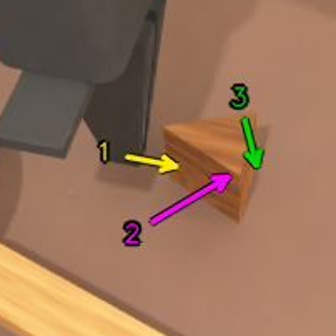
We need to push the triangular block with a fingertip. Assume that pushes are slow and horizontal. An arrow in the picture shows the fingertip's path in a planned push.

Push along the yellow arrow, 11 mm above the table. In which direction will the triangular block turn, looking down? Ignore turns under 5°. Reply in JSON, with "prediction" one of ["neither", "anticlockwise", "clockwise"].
{"prediction": "neither"}
